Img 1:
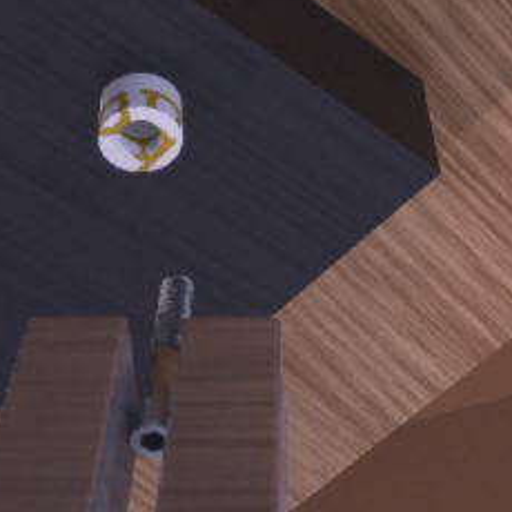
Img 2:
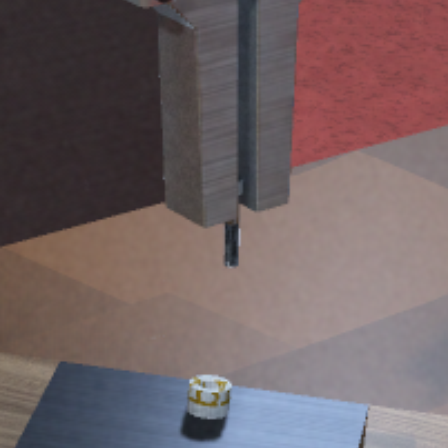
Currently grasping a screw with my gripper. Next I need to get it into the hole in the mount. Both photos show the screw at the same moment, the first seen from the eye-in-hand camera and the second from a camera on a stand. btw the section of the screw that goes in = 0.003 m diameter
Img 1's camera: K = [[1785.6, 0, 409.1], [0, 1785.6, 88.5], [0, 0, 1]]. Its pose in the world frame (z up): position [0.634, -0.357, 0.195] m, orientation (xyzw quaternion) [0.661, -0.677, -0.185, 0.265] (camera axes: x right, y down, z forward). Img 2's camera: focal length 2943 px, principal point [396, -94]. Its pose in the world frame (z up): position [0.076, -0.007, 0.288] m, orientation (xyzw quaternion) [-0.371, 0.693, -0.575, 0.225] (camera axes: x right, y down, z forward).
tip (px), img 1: [177, 285]
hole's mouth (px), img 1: [140, 139]
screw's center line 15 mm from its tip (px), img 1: [159, 406]
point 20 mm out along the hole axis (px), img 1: [139, 271]
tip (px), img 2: [231, 264]
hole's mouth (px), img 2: [210, 383]
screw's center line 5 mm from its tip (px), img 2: [231, 242]
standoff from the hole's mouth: 24.6 mm
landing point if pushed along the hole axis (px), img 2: [219, 377]
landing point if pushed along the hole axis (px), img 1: [174, 122]

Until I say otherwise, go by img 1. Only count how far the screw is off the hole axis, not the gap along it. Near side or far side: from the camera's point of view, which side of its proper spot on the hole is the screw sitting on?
Near side

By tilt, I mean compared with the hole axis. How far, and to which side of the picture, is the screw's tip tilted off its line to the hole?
7° to the right

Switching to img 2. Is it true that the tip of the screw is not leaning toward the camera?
Yes

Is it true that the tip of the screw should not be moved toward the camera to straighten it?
No
